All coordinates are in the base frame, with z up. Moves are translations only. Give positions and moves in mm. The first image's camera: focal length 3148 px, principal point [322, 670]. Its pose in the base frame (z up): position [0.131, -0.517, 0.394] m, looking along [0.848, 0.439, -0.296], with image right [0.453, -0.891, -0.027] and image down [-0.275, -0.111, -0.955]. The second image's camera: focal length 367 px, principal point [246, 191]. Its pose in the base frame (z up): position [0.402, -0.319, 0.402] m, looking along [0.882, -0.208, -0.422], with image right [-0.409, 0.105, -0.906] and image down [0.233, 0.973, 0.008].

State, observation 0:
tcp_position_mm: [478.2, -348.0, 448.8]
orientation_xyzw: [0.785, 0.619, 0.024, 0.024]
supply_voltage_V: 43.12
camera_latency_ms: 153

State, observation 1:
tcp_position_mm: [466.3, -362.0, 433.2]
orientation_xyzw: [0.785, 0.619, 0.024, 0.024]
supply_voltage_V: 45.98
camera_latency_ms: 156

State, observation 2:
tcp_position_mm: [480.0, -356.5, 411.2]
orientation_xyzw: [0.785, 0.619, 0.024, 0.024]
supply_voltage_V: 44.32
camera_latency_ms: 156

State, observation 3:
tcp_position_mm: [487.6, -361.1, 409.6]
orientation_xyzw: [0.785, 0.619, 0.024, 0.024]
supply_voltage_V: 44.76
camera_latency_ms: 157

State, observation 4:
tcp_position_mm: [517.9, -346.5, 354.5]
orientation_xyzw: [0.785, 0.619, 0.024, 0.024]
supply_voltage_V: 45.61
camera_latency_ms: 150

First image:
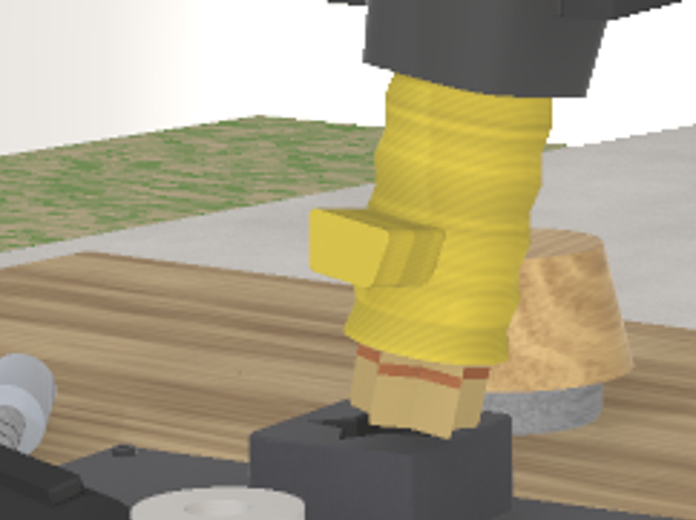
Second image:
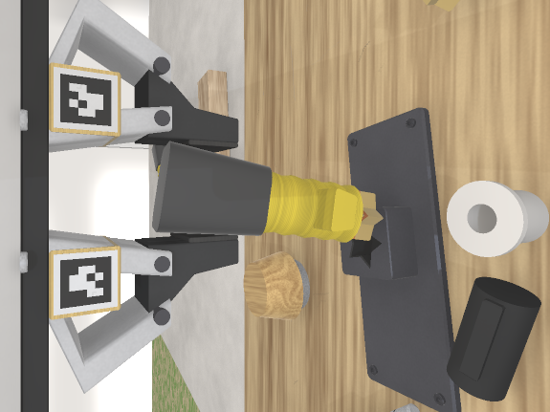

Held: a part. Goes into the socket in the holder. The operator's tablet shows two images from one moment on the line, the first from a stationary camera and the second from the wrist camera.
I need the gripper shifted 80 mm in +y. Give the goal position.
[517.9, -266.5, 354.5]

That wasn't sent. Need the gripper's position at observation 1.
[466.3, -362.0, 433.2]
